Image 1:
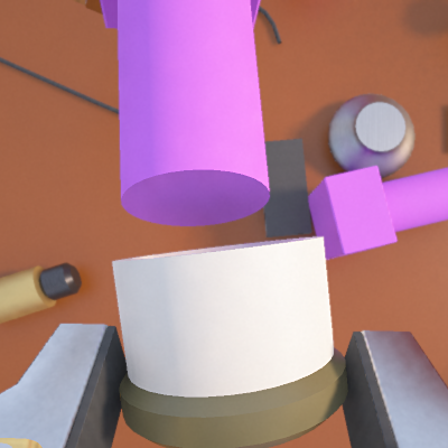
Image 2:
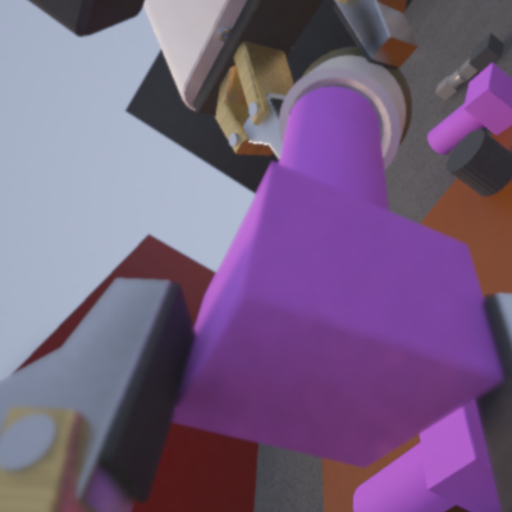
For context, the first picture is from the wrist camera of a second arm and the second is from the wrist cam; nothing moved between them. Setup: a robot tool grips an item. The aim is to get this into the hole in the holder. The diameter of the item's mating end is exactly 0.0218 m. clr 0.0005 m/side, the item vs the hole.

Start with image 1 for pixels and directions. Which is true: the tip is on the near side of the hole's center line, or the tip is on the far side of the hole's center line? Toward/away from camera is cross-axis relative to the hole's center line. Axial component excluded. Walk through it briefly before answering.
Image 1: tip at [196, 203], hole at [218, 248]
Image 2: tip at [333, 130], hole at [337, 131]
Let g be the gap along the axis, d the offset away from image 1's camera, and s the offset to the right in image 1
s ≈ -2.4 mm
In image 1 it looks 7.1 mm out along the axis: 1.0 g + 0.02 d = 7.1
In image 2 it looks -1.1 mm across the axis (right is positive): 1.0 d - 0.04 s = -1.1
Solving: g = 7.1 mm, d = -1.2 mm
Answer: near side

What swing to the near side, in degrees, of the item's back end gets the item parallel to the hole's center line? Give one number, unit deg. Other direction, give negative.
16

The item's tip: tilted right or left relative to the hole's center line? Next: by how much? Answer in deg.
left, 3 deg

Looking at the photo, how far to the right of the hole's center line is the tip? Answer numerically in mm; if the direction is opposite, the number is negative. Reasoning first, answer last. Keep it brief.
Tip at [196, 203], hole at [218, 248]
Gap along the axis ≈ 7.1 mm
Pushed straight in, it lands at [202, 250]
Its miss has a component of 15.7 px left
Scale that way ≈ 6.55 px/mm
Offset = 15.7 / 6.55 = 2.4 mm
Answer: -2.4
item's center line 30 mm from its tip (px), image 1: [186, 31]
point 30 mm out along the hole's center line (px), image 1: [194, 47]
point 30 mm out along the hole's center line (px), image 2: [305, 179]
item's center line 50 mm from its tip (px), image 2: [324, 297]
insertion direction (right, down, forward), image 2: [0.24, -0.48, 0.84]
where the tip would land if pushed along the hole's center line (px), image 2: [339, 121]
